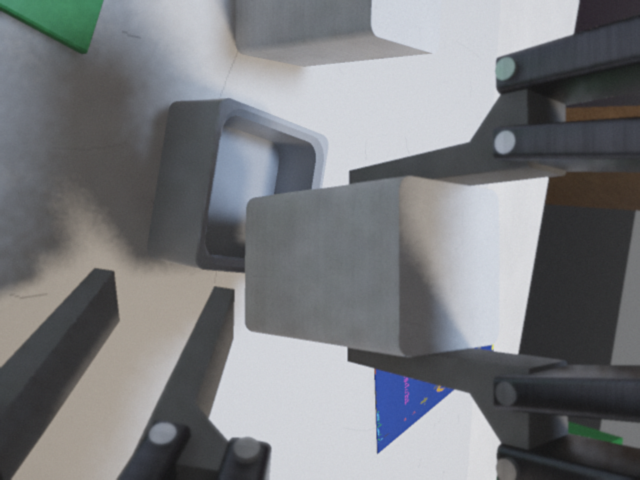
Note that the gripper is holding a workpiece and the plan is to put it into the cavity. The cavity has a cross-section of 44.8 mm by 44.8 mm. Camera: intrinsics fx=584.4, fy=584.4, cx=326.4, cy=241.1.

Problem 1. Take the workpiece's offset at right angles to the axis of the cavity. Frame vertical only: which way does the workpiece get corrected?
Toward the top
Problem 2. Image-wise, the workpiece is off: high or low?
Low
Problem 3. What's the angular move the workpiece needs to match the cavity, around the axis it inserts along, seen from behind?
5 degrees clockwise
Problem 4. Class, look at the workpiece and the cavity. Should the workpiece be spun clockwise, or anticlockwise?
clockwise
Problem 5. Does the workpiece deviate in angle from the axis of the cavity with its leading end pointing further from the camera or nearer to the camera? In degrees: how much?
9 degrees further
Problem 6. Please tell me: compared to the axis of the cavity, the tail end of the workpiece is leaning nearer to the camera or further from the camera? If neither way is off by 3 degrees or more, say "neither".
Nearer
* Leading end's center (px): (298, 264)
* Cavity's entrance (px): (269, 196)
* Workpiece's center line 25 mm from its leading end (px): (353, 265)
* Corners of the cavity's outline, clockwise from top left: (229, 110), (322, 145), (303, 267), (206, 257)
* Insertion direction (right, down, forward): [-0.77, -0.11, 0.63]
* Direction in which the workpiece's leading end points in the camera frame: [-0.67, 0.02, 0.74]
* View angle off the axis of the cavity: 45 degrees
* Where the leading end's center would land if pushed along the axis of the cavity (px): (263, 258)
